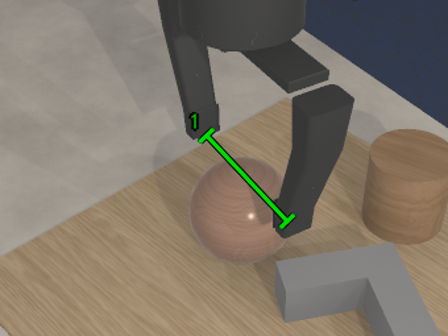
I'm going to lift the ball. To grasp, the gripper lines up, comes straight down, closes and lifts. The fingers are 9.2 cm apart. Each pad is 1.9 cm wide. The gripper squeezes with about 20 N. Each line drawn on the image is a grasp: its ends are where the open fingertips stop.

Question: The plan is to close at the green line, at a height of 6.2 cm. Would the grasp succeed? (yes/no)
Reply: no
